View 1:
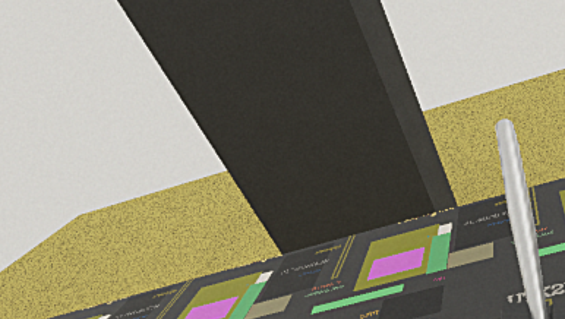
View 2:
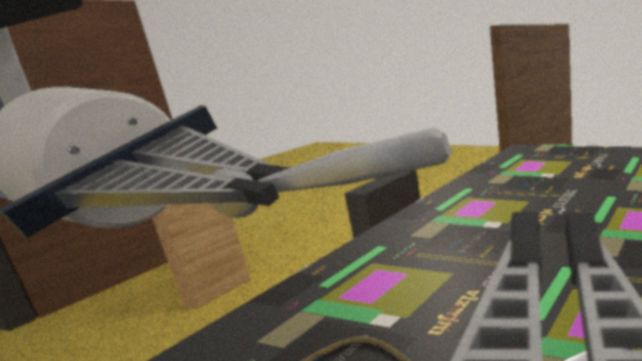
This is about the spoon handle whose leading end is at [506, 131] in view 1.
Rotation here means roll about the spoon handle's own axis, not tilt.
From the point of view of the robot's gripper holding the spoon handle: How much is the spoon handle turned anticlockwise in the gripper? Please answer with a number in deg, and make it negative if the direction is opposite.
16

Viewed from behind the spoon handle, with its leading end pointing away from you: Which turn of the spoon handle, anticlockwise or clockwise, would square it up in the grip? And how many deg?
16° clockwise

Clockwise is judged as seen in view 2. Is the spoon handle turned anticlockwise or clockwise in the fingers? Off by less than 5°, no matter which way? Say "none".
clockwise

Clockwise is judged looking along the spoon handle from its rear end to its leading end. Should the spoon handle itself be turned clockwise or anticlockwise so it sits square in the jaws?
clockwise
